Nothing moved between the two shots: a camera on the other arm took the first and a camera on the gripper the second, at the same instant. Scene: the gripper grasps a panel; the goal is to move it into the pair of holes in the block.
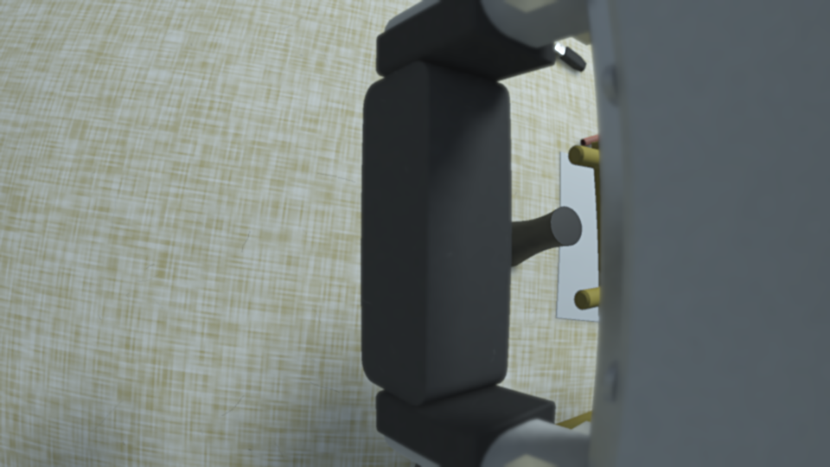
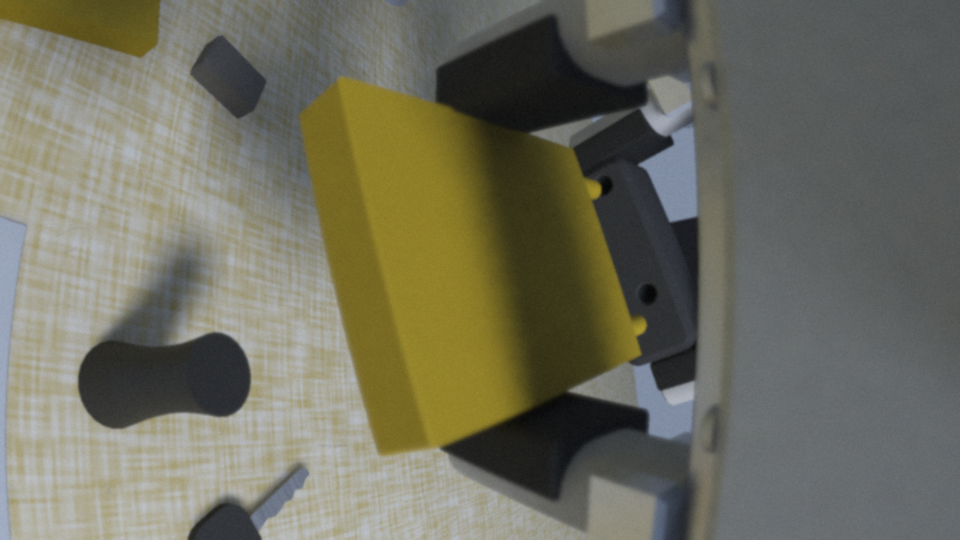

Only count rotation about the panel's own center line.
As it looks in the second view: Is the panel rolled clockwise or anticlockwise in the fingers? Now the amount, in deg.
19 degrees anticlockwise
